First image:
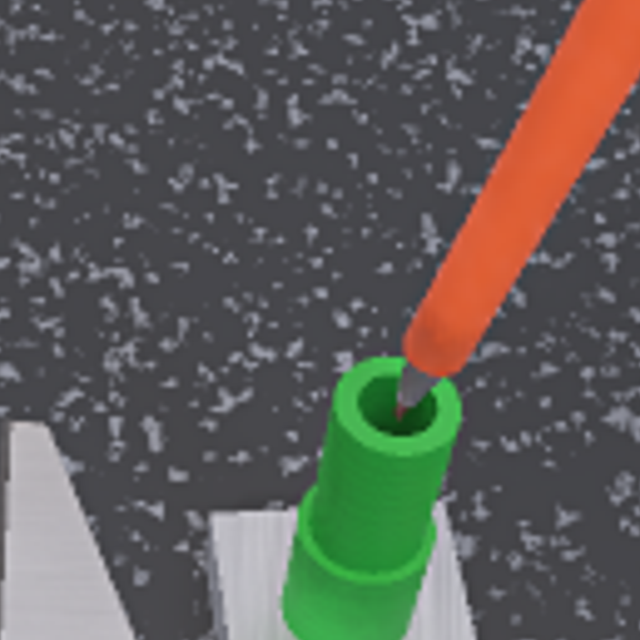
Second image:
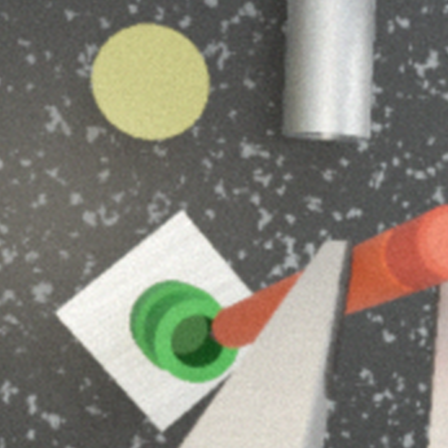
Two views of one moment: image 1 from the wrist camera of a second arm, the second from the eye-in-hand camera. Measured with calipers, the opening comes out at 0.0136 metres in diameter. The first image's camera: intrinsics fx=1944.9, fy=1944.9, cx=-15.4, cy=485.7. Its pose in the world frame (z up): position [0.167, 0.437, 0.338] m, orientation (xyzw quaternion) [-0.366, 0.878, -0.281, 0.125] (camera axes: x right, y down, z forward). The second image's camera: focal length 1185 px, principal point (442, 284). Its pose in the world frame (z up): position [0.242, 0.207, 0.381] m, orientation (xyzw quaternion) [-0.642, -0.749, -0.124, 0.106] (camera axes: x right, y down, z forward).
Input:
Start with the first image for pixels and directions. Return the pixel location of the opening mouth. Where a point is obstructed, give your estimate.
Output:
(397, 404)
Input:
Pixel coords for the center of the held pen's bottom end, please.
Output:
(397, 415)
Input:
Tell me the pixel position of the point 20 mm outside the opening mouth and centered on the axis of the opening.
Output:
(417, 327)
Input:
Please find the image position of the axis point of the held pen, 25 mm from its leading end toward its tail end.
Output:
(439, 341)
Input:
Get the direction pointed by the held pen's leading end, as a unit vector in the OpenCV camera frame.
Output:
[-0.07, 0.43, 0.90]
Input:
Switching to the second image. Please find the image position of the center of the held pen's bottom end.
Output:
(212, 335)
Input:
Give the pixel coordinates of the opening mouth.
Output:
(197, 341)
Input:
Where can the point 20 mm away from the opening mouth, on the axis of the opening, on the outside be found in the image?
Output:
(208, 349)
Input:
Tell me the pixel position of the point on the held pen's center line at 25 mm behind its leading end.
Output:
(236, 326)
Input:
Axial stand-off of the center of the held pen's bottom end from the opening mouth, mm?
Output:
1.6 mm
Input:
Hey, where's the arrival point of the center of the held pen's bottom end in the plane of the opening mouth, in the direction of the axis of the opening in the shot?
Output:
(211, 335)
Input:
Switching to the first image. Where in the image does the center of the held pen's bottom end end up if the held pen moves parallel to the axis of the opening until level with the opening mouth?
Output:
(395, 421)
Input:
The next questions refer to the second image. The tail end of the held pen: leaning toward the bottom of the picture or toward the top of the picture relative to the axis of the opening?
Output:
up
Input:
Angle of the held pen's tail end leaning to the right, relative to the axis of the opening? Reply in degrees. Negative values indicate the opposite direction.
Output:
5
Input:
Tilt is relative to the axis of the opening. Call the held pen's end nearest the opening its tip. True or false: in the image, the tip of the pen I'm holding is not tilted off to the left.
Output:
False
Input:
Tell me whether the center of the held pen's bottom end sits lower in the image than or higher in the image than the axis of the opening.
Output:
higher
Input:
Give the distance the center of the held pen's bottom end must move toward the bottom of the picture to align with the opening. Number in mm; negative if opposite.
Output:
1.5
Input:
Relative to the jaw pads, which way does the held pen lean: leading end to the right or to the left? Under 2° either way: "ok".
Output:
left
